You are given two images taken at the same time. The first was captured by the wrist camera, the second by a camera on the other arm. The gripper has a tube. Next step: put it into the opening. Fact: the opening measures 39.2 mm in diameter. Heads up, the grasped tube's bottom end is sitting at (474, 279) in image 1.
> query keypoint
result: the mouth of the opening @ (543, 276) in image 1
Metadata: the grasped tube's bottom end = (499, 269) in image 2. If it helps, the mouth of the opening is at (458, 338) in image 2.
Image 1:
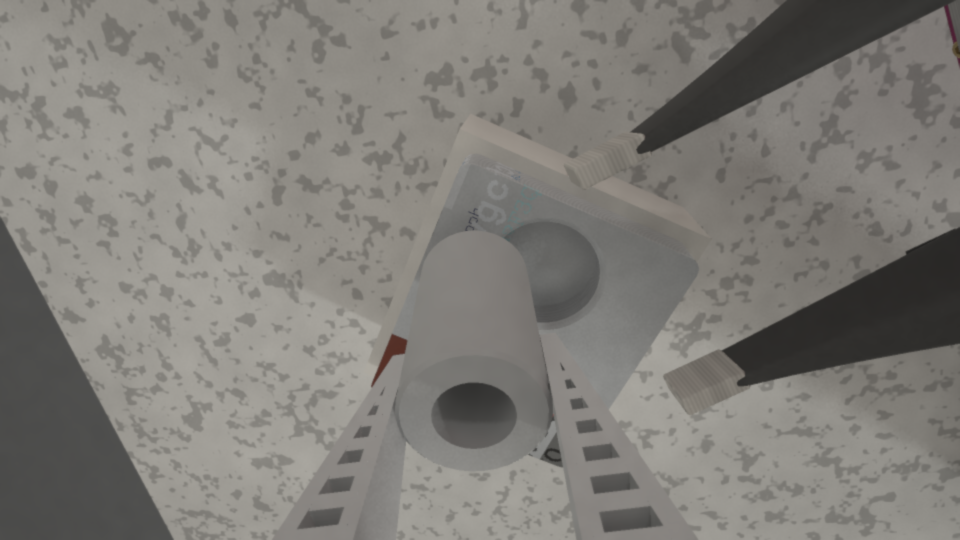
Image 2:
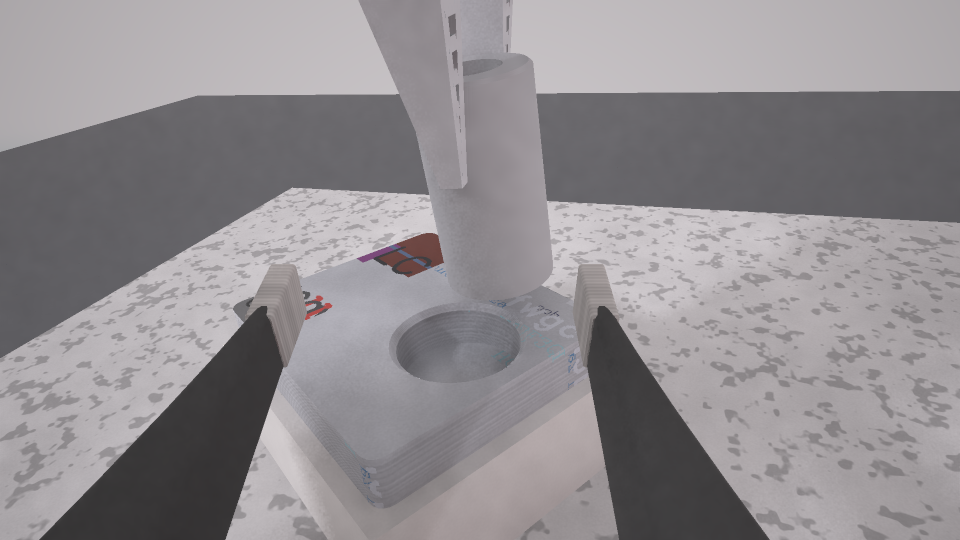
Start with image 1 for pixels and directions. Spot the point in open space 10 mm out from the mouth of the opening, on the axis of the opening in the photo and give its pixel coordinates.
(544, 288)
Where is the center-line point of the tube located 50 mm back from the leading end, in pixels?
(474, 375)
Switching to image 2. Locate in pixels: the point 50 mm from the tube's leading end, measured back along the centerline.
(476, 120)
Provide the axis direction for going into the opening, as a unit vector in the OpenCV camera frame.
[0.07, 0.88, 0.47]
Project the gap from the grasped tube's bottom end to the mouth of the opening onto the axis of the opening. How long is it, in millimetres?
13.4 mm
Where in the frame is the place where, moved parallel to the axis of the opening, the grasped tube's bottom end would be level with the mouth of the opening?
(501, 304)
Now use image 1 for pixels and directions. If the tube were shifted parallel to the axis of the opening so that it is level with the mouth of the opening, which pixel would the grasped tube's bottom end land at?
(477, 263)
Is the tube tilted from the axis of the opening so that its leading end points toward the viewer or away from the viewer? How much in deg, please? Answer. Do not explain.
Toward, 3°
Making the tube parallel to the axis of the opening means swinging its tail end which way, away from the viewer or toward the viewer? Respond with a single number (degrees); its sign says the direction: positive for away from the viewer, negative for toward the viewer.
-3
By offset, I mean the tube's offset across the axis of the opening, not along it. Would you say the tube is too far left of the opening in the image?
Yes
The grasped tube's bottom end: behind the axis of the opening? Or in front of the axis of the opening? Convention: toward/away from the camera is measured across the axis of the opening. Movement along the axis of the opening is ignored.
In front
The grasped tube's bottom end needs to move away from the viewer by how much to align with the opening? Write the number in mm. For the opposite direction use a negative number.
3.0
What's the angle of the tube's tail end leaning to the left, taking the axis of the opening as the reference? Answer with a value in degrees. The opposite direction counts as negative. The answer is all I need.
-5
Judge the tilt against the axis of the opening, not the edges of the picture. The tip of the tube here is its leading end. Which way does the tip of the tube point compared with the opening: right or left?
Left
